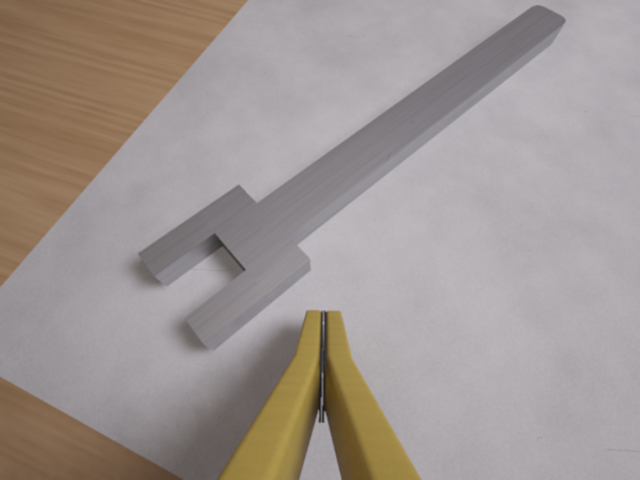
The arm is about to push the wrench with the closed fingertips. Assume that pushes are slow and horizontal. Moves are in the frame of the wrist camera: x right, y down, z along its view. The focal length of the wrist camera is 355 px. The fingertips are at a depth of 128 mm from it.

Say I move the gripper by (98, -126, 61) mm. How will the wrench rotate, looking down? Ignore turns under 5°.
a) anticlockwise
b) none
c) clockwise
b
